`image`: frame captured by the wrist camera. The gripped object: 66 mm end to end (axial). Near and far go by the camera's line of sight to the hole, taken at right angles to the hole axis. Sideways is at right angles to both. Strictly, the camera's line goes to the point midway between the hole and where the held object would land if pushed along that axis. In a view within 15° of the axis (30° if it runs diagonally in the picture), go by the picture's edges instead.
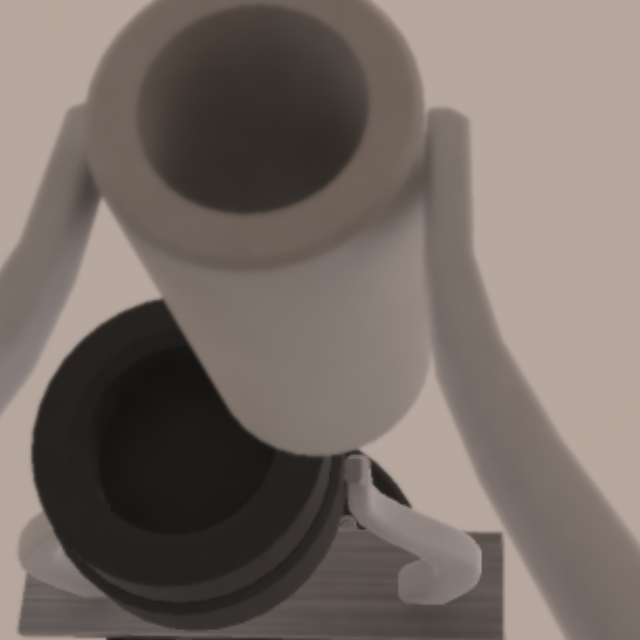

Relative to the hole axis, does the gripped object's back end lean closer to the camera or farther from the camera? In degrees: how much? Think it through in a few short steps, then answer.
If it were straight, the gripped object would be seen about 20° from end-on
It's seen about 17° from end-on
Its back end leans 20 - 17 = 3° closer to the camera, so its tip points farther from the camera
So: 3° closer

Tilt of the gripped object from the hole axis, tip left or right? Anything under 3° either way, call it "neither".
neither
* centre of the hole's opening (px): (179, 433)
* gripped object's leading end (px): (321, 344)
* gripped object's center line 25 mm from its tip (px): (302, 277)
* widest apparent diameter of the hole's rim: 200 px
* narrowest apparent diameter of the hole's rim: 182 px
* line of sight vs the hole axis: 18°
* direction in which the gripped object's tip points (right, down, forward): [0.02, 0.44, 0.90]
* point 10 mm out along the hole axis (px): (167, 412)
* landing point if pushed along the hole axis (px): (336, 421)
